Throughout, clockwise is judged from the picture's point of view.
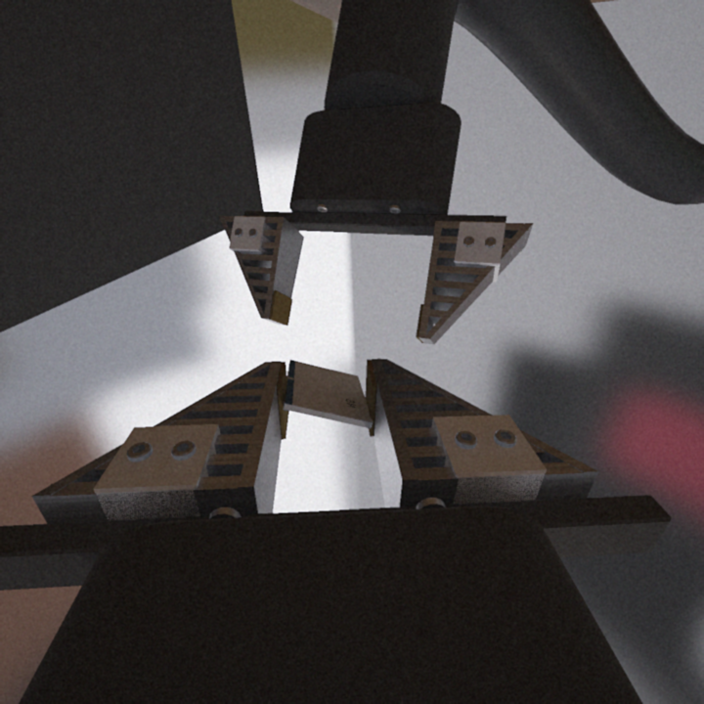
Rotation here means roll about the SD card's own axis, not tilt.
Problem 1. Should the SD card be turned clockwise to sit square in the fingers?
No

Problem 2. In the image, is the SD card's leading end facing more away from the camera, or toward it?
Away
